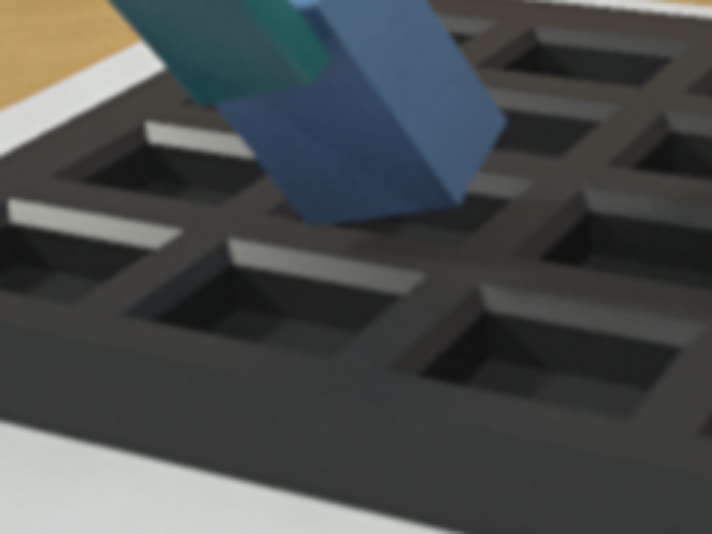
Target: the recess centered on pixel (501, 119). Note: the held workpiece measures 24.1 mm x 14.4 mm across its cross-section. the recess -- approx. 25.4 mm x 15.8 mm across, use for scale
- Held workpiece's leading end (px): (408, 174)
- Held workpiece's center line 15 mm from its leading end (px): (343, 84)
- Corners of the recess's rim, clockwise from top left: (398, 129), (455, 89), (602, 108), (553, 151)
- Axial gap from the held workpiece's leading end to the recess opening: 9 mm
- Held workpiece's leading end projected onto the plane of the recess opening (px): (414, 241)
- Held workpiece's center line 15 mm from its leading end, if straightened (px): (397, 60)
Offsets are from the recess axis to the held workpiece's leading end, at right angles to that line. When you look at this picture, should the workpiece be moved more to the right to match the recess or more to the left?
right
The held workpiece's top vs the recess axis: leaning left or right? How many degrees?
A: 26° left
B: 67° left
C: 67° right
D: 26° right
A
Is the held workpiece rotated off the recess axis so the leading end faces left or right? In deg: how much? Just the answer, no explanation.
Right, 26°
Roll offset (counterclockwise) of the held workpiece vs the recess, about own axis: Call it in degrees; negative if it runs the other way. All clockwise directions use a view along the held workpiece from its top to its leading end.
0
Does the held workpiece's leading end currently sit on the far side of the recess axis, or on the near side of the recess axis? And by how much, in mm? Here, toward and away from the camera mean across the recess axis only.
Near side, 36 mm
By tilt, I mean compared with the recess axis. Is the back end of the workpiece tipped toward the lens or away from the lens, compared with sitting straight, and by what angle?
Toward the lens, 8°
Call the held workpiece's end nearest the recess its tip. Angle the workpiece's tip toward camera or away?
toward
